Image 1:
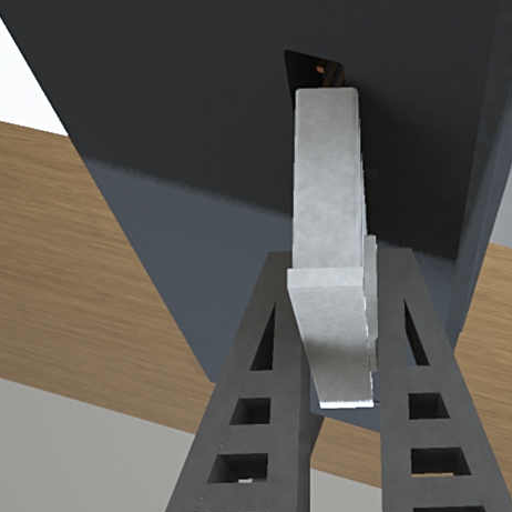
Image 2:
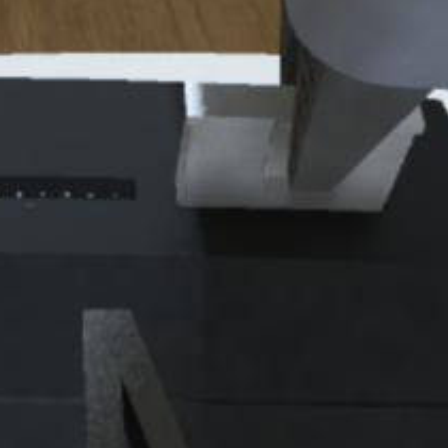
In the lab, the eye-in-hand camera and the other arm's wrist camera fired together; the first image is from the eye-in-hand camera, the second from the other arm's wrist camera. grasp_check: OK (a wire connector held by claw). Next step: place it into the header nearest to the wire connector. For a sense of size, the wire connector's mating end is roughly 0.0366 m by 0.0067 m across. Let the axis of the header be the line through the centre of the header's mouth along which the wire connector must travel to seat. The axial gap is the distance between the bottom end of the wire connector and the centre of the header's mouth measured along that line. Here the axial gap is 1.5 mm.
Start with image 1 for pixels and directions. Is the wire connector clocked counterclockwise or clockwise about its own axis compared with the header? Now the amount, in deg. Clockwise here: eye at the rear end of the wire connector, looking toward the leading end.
0°
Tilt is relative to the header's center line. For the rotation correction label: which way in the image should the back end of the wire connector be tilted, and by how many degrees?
Left, 18°
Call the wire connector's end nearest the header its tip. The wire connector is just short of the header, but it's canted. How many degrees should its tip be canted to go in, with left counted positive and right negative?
-18°
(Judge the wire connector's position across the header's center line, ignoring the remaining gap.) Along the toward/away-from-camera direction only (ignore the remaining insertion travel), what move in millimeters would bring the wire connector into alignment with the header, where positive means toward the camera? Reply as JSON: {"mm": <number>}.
{"mm": 1.2}
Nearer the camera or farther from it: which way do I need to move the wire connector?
Nearer the camera.
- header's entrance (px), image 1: (325, 159)
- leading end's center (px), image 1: (337, 181)
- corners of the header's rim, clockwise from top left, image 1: (282, 48), (343, 63), (355, 239), (311, 227)
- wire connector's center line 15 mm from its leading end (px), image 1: (337, 285)
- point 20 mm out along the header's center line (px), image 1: (269, 292)
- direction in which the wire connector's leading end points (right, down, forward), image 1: [-0.03, -0.92, 0.39]
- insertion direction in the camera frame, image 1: [0.29, -0.87, 0.39]
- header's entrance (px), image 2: (287, 194)
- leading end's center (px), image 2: (280, 193)
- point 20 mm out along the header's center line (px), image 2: (304, 97)
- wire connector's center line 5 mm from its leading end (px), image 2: (285, 176)
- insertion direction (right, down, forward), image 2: [-0.04, 0.69, 0.73]
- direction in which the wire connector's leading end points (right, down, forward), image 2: [-0.03, 0.41, 0.91]
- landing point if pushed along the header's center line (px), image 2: (278, 200)
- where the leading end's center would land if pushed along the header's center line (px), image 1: (341, 171)
